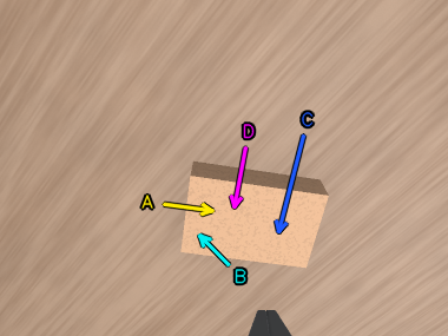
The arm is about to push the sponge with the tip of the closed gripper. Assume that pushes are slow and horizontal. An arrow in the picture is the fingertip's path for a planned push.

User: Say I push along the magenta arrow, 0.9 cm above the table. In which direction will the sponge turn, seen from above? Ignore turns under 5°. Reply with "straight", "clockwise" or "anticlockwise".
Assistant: anticlockwise

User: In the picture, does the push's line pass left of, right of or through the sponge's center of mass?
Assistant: Left of it

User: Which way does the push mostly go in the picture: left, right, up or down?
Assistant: down
